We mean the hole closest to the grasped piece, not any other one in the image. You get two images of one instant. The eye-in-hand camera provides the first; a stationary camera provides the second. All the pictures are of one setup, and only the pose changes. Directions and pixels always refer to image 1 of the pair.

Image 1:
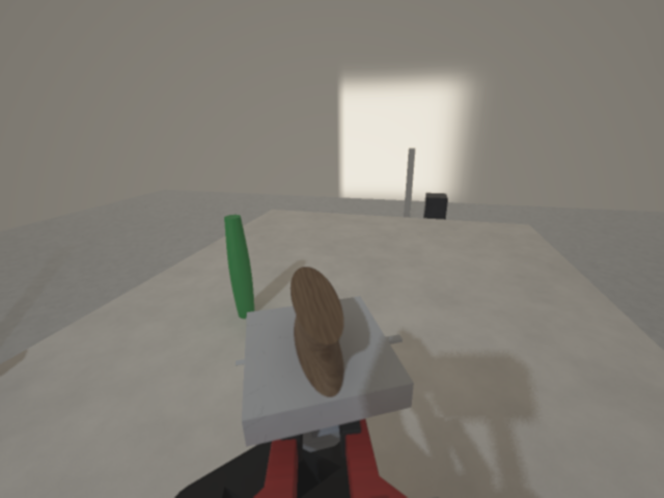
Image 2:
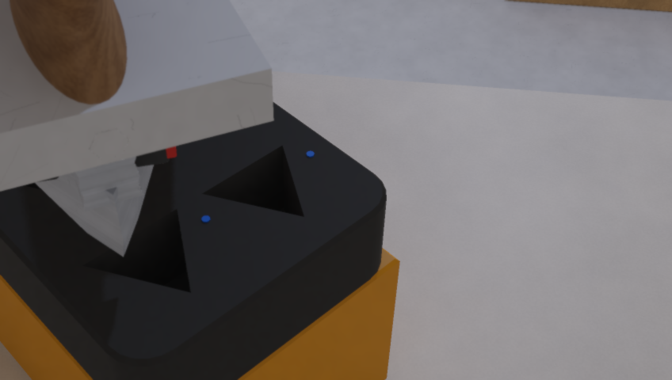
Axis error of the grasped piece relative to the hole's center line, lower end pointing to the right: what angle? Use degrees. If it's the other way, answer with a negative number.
0

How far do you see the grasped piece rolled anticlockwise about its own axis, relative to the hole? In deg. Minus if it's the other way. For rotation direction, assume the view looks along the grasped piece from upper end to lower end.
-21

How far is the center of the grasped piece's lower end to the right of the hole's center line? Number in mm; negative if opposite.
6

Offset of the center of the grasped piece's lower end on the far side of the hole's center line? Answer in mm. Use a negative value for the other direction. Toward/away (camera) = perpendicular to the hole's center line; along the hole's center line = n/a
4

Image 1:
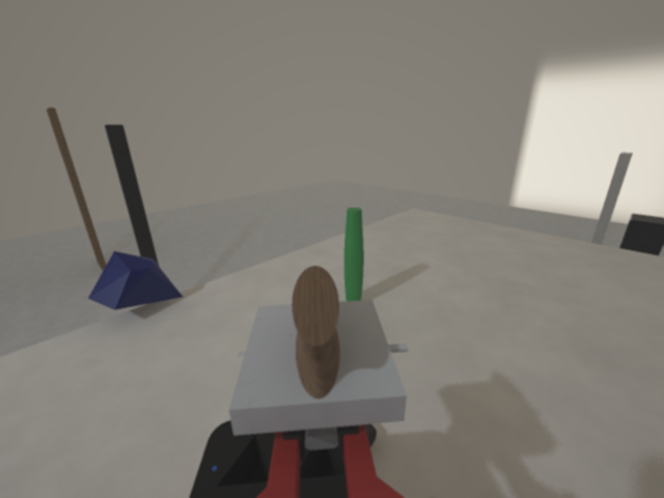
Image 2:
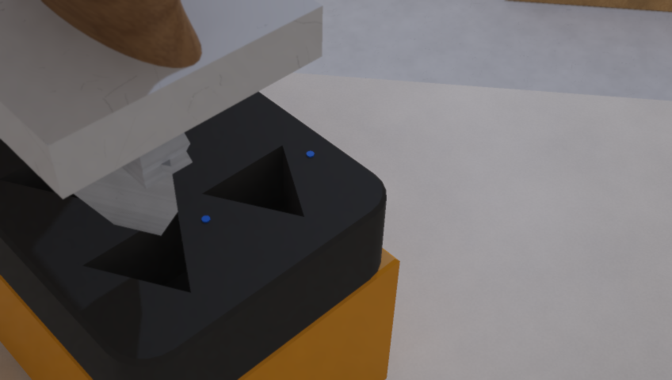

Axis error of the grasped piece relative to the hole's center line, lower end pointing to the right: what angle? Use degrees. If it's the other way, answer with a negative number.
0

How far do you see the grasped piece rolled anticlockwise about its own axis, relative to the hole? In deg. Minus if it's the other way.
0

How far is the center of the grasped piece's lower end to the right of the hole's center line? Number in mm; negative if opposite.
0

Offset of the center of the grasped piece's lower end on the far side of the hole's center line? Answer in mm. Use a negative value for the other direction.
0

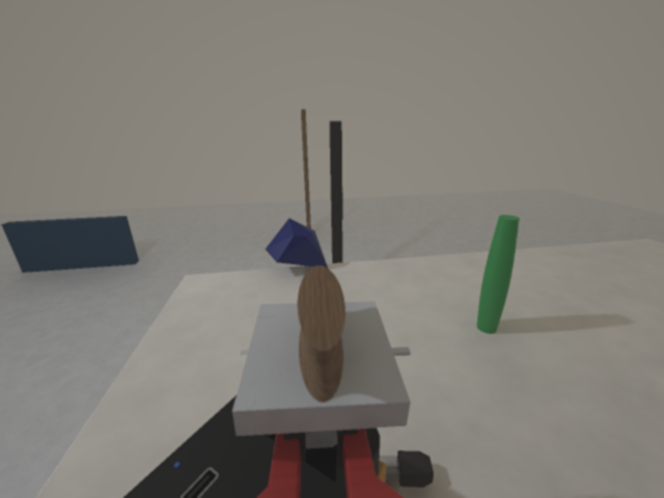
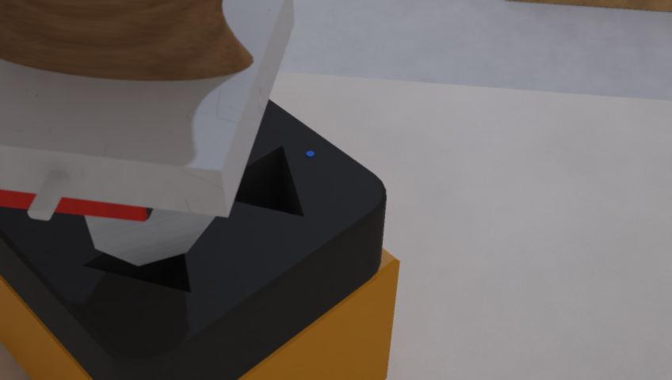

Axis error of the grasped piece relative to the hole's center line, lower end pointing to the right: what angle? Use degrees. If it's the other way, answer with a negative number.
-2

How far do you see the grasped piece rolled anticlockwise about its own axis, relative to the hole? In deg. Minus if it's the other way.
36

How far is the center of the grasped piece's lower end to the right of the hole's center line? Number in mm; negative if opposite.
0

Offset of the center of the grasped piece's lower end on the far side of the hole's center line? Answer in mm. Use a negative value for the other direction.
3

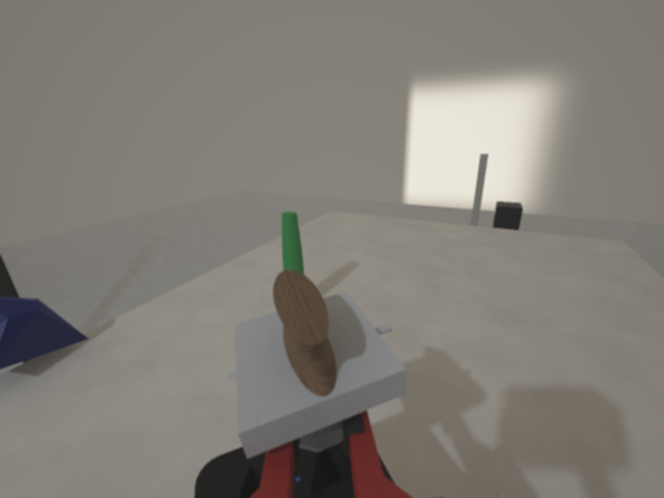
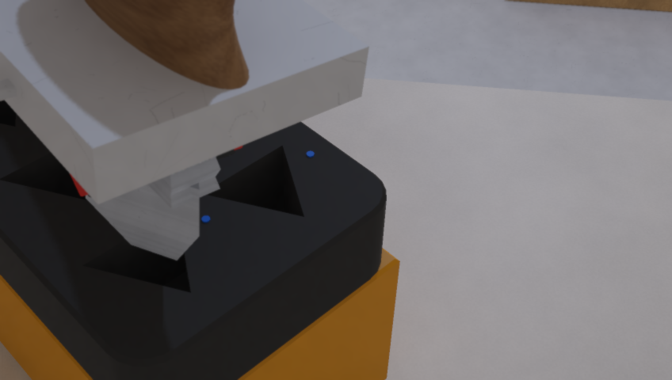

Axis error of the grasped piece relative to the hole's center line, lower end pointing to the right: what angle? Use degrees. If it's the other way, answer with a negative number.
6

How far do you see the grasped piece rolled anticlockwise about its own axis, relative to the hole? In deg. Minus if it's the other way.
-4

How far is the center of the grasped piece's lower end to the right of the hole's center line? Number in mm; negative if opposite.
-2

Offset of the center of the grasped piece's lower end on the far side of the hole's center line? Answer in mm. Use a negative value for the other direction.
5
